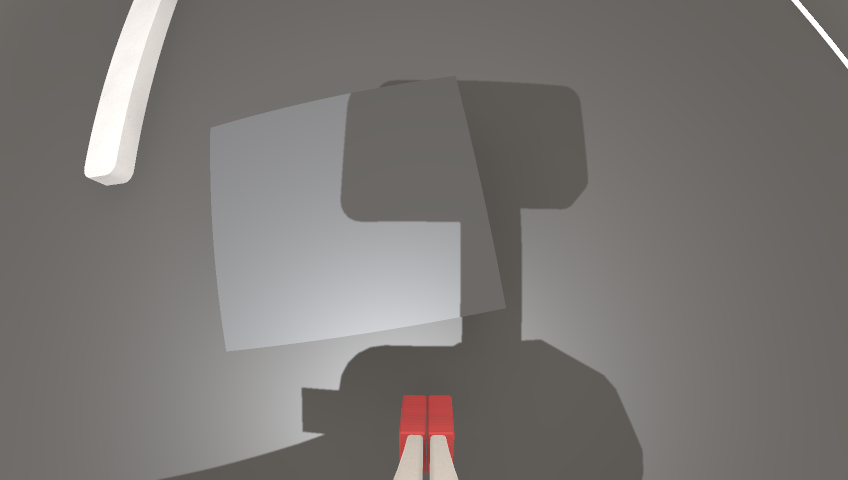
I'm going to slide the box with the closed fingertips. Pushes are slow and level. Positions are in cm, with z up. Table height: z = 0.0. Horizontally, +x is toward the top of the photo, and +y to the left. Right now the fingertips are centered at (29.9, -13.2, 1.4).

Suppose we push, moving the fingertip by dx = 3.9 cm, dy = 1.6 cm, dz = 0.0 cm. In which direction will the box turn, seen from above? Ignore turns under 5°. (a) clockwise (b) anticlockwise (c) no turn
c

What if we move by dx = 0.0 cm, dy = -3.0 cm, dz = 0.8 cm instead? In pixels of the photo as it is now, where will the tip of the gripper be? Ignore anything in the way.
(533, 418)

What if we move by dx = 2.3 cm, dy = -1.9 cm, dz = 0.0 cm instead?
(490, 337)

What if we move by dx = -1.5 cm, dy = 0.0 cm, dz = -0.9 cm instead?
(427, 450)
